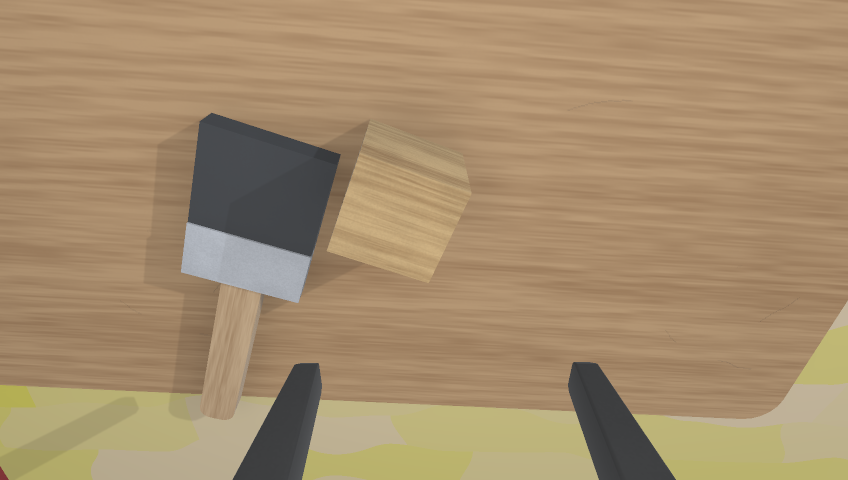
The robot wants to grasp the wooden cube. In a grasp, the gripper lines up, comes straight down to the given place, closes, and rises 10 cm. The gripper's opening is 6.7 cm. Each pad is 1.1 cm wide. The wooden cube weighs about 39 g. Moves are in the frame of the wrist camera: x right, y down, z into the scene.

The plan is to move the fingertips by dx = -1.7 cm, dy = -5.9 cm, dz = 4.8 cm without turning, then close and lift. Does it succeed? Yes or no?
Yes

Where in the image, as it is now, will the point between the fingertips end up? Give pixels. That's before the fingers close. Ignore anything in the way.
(394, 177)

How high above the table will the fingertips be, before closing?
2.5 cm

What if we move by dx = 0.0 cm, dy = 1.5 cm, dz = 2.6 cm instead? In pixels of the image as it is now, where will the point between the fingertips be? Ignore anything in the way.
(441, 396)

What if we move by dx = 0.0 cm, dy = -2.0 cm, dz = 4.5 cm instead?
(440, 283)
